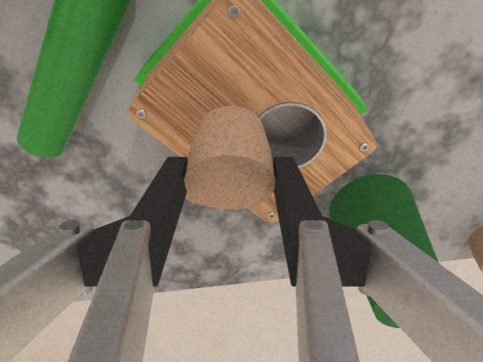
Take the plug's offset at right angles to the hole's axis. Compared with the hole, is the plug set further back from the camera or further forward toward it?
Further forward
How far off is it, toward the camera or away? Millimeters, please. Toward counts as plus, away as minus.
+14.2 mm
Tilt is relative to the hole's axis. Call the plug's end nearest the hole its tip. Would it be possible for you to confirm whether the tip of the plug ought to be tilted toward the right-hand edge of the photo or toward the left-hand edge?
It ought to be tilted toward the left-hand edge.
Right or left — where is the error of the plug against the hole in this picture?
Left
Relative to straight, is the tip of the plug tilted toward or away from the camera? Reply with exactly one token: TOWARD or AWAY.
TOWARD
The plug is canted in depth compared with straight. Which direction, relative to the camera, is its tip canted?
Toward the camera
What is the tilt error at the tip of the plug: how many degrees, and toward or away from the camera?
17° toward the camera
